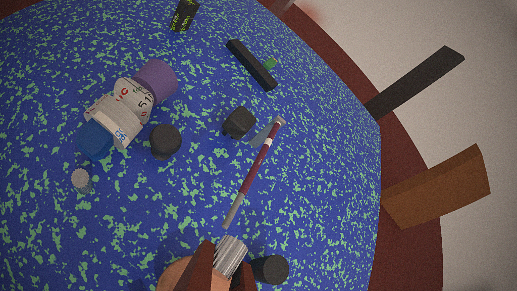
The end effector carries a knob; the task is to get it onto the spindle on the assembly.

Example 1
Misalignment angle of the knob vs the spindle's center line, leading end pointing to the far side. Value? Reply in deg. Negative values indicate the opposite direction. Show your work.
If it were straight, the knob would be seen about 74° from end-on
It's seen about 70° from end-on
Its back end leans 74 - 70 = 4° to the near side, so its leading end points to the far side
Answer: 4
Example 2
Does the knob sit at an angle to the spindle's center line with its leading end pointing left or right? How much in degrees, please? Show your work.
Leading end at (235, 243)
20 mm back along its center line: (218, 269)
If it were straight, that would be at (222, 271)
The difference has a component of 4.7 px left
At about 1.75 px/mm, that's 4.7 / 1.75 = 2.7 mm
Its back end leans asin(2.7 / 20) = 8° that way, so its leading end points right
Answer: right, 8°
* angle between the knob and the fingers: 32°
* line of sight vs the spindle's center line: 72°
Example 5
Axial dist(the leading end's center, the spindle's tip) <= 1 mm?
no
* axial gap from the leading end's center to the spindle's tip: 15.1 mm
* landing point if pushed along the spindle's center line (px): (245, 223)
